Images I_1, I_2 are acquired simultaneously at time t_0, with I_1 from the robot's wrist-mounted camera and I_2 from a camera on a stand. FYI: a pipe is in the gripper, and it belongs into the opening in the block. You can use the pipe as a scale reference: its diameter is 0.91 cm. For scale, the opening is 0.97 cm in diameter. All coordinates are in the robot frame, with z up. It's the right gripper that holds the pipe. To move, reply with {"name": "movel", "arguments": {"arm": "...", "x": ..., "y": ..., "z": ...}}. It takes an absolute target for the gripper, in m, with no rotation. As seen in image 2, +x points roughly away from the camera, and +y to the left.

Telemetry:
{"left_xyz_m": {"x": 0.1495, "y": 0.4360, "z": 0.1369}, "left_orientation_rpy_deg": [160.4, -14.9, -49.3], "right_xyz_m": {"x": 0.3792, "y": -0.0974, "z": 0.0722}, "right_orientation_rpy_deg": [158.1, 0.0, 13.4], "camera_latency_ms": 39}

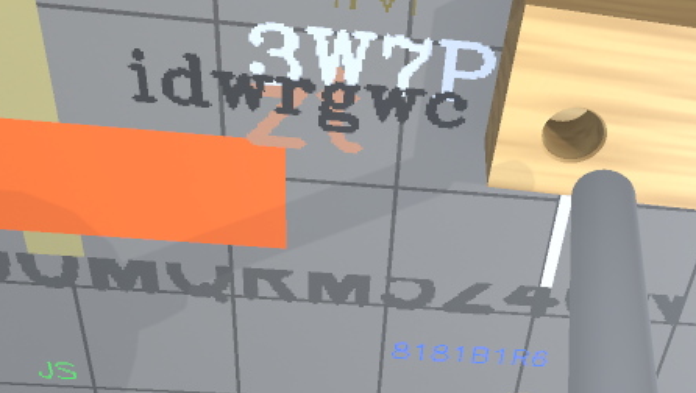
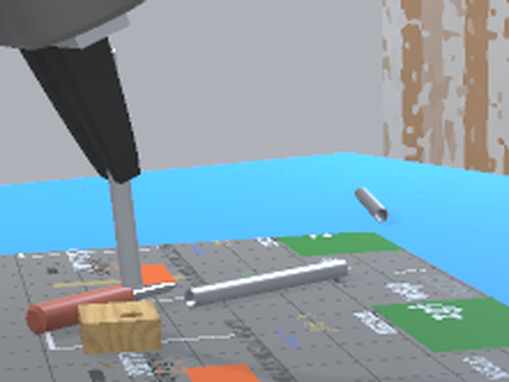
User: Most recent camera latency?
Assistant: 39 ms
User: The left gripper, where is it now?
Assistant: {"x": 0.1495, "y": 0.4360, "z": 0.1369}
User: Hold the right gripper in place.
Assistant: {"name": "movel", "arguments": {"arm": "right", "x": 0.3792, "y": -0.0974, "z": 0.0722}}
